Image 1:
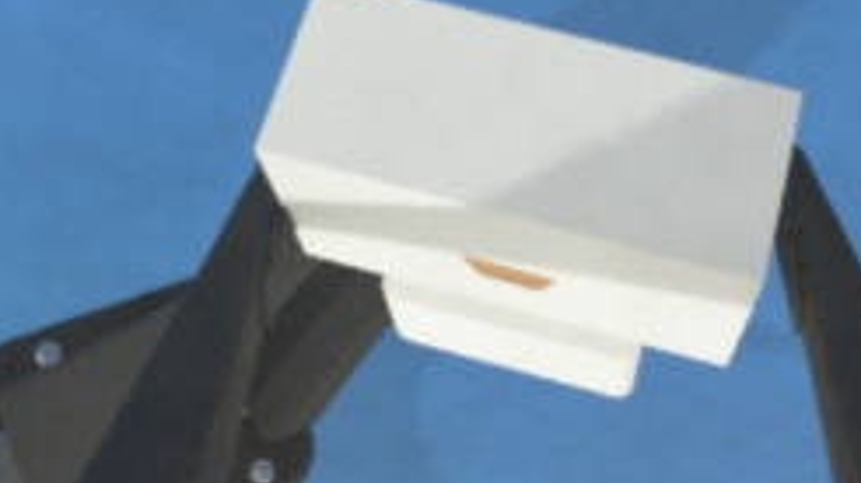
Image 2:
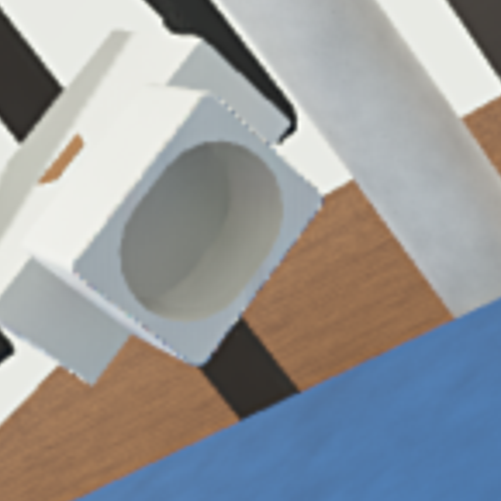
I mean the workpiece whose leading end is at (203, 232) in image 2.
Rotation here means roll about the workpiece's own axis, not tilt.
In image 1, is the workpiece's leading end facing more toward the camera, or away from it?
away
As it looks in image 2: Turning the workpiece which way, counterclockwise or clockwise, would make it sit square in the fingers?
clockwise
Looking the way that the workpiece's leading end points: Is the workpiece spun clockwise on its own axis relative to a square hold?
yes
